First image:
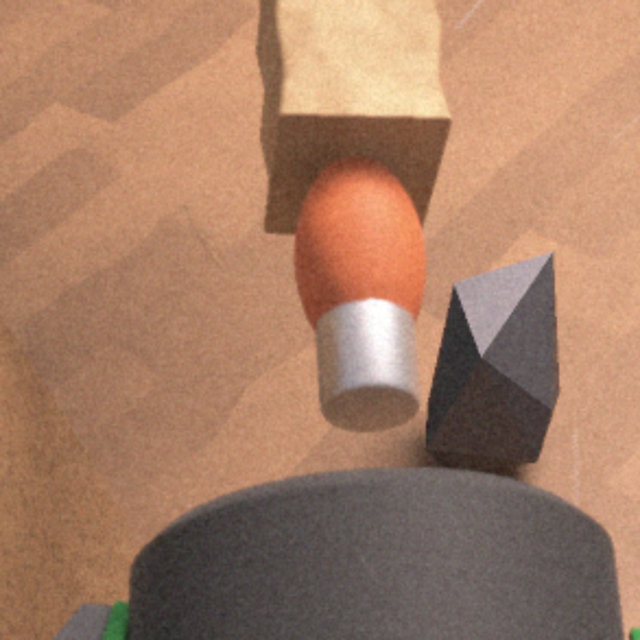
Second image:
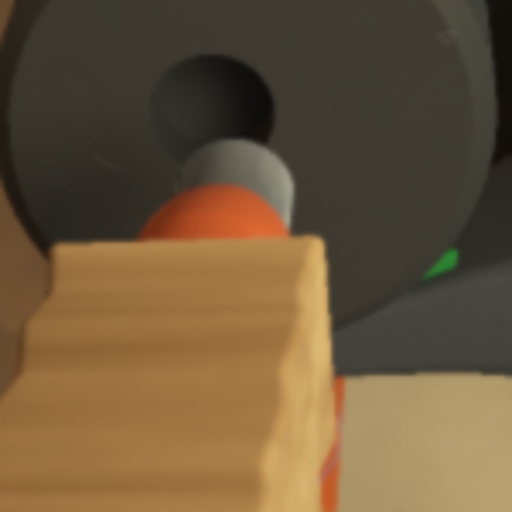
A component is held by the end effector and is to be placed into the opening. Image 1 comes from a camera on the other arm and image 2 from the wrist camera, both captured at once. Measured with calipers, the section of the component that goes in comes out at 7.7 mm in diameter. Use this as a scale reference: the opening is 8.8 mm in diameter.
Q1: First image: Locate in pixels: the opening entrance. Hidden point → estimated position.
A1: (385, 562)
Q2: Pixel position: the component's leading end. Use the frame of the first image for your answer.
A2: (370, 409)
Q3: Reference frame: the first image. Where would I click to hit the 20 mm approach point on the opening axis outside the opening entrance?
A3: (370, 322)
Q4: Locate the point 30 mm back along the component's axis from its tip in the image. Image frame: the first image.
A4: (347, 94)
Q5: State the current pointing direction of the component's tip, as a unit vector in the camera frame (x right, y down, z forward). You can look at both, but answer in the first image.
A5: [0.04, 0.90, -0.43]
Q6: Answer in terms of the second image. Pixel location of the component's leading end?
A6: (235, 192)
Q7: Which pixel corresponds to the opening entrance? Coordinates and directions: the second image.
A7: (211, 114)
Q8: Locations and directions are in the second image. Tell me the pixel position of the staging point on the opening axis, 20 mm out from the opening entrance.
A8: (194, 239)
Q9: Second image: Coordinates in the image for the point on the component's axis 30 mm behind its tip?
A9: (174, 420)
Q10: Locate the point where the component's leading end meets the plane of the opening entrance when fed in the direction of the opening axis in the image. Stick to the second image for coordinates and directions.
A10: (242, 122)
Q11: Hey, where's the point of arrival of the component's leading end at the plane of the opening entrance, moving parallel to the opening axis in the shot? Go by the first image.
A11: (379, 552)
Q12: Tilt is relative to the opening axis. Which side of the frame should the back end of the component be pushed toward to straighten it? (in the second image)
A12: Right
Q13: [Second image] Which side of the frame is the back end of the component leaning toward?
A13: Left
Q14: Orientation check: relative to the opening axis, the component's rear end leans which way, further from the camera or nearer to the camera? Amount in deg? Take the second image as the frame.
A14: further, 1°
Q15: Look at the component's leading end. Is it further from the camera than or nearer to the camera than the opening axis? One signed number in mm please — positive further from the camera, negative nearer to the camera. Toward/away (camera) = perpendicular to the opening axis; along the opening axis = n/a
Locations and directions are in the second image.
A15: 0.3
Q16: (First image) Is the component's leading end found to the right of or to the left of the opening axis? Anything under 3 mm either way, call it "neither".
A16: neither
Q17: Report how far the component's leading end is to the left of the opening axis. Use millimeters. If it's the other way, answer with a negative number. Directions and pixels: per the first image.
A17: 0.4
